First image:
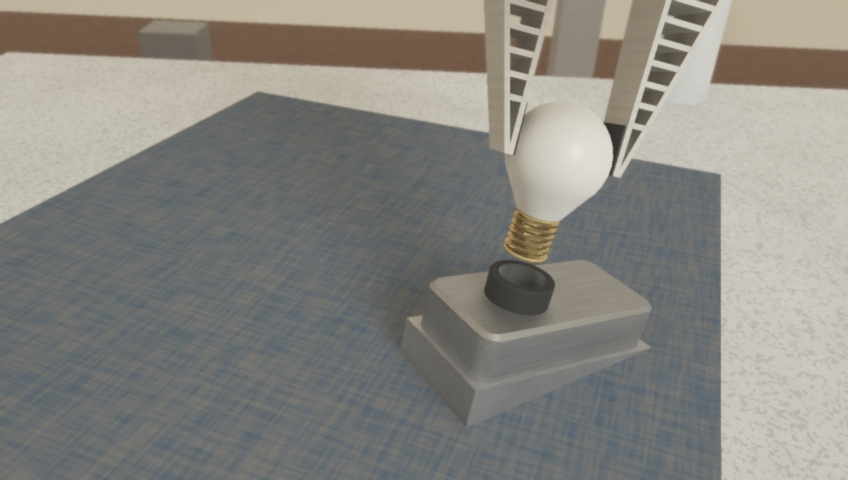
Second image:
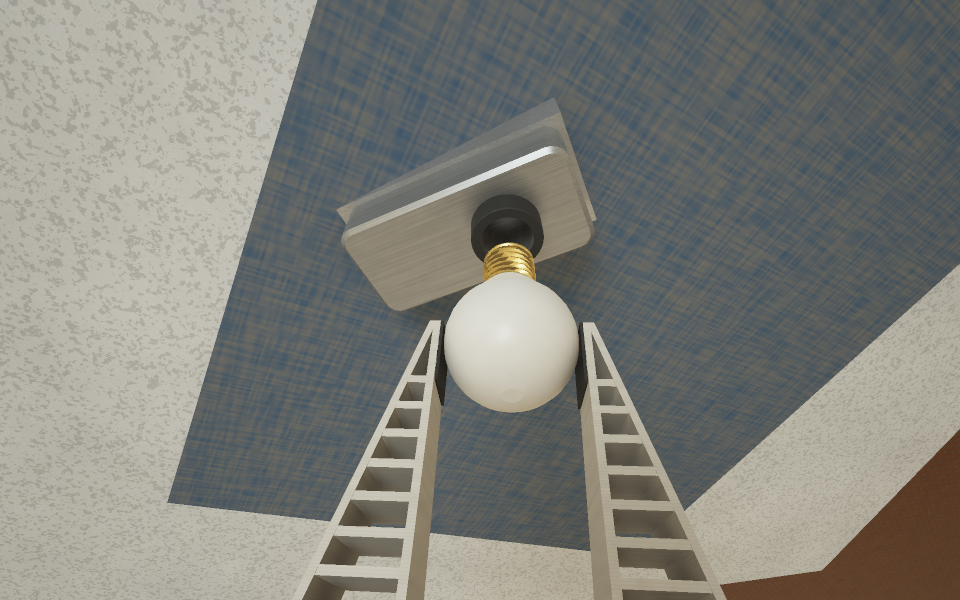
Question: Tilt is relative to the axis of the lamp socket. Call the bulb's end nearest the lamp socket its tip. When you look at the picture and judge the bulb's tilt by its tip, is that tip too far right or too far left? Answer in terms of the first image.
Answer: The tip is too far left.
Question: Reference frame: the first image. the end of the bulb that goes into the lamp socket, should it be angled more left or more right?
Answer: right
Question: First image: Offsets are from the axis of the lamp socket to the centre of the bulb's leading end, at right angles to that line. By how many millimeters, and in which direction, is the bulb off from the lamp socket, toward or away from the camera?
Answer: 3.3 mm away from the camera
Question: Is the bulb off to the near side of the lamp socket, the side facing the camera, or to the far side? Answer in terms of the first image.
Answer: far
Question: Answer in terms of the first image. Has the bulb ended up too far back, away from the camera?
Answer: Yes
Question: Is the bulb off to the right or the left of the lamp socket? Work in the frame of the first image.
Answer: It's off to the left.
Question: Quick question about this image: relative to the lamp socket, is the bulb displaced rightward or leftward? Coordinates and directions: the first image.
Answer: It's displaced leftward.
